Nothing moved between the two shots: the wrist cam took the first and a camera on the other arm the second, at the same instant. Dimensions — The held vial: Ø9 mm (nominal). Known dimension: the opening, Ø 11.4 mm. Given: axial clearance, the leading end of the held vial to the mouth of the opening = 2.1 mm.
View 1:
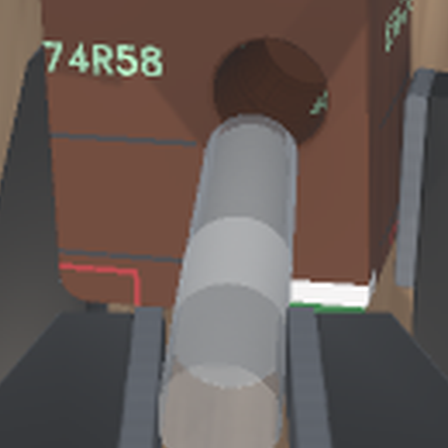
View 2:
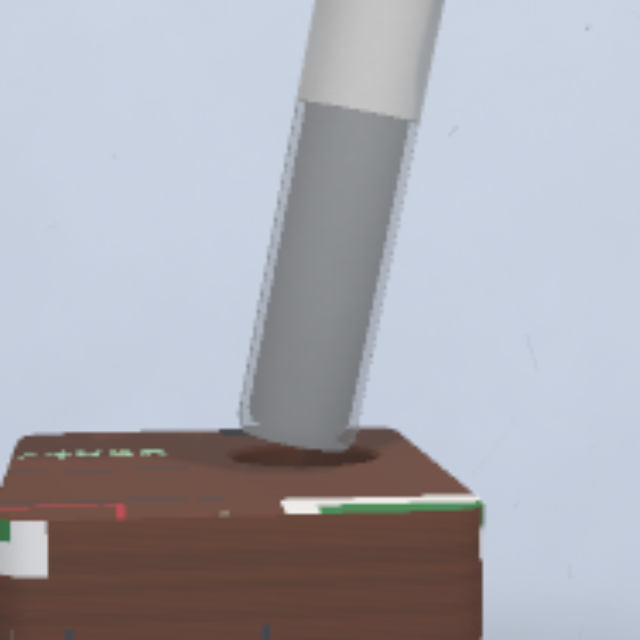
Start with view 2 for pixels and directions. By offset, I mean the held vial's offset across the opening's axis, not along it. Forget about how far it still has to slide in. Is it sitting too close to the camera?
Yes

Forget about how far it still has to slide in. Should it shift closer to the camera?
No

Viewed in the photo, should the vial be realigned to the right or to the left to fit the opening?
Right

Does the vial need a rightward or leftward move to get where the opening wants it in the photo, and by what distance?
Rightward, 1 mm

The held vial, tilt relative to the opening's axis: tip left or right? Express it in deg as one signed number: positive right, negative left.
-11

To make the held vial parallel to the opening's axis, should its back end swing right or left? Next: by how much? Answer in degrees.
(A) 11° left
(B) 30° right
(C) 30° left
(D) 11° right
A
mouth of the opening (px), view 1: [268, 97]
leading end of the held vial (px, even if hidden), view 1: [252, 154]
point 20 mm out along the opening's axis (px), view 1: [215, 170]
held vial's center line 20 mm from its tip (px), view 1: [240, 243]
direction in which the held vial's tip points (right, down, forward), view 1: [0.07, -0.38, 0.92]
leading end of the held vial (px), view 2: [294, 437]
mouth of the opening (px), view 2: [303, 454]
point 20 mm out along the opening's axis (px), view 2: [302, 196]
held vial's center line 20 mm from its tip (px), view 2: [346, 171]
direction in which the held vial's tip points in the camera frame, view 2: [-0.18, 0.96, 0.21]
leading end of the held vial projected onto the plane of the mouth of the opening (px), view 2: [294, 465]
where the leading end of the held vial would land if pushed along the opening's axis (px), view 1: [257, 146]
